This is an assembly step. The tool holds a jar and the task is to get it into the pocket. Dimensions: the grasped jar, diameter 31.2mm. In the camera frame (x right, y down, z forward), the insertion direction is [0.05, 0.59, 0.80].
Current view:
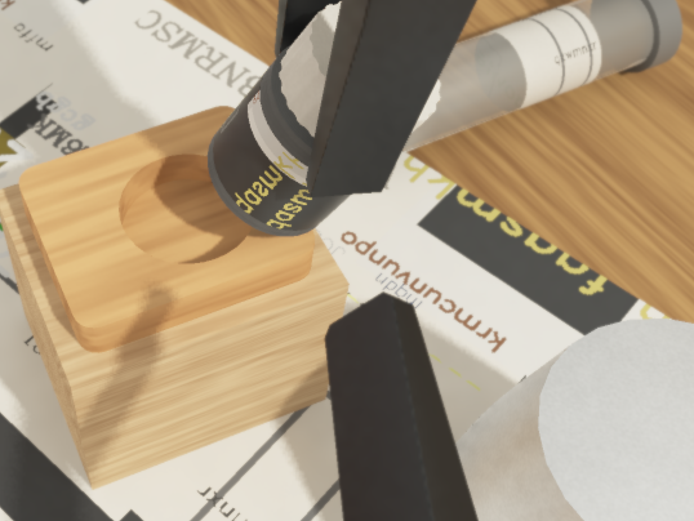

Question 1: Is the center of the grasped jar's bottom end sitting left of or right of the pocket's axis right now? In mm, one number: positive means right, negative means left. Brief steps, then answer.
Bottom at (265, 180), pocket at (187, 206)
Gap along the axis ≈ 8.5 mm
Pushed straight in, it lands at (263, 203)
Its miss has a component of 75.9 px right
Scale that way ≈ 4.27 px/mm
Offset = 75.9 / 4.27 = 17.8 mm
Final answer: 17.8

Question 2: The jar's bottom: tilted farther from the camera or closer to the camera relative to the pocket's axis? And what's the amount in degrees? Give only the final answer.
Farther, 3°

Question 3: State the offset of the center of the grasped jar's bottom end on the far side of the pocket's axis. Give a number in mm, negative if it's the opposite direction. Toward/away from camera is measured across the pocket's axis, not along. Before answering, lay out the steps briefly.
Bottom at (265, 180), pocket at (187, 206)
Gap along the axis ≈ 8.5 mm
Pushed straight in, it lands at (263, 203)
Its miss has a component of 6.1 px farther from the camera
Scale that way ≈ 3.39 px/mm
Offset = 6.1 / 3.39 = 1.8 mm
Final answer: 1.8

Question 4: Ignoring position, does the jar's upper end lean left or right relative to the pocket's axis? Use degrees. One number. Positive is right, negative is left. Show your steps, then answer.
Bottom at (265, 180)
20 mm back along its center line: (309, 132)
If it were straight, that would be at (269, 122)
The difference has a component of 40.6 px right
At about 4.73 px/mm, that's 40.6 / 4.73 = 8.6 mm
Its upper end leans asin(8.6 / 20) = 25° that way, so its bottom points left
Final answer: 25

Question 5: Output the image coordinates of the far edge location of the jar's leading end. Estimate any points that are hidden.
(266, 133)

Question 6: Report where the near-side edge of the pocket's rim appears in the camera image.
(184, 263)

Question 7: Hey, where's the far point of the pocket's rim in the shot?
(190, 154)

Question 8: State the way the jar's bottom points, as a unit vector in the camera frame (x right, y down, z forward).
[-0.38, 0.48, 0.79]
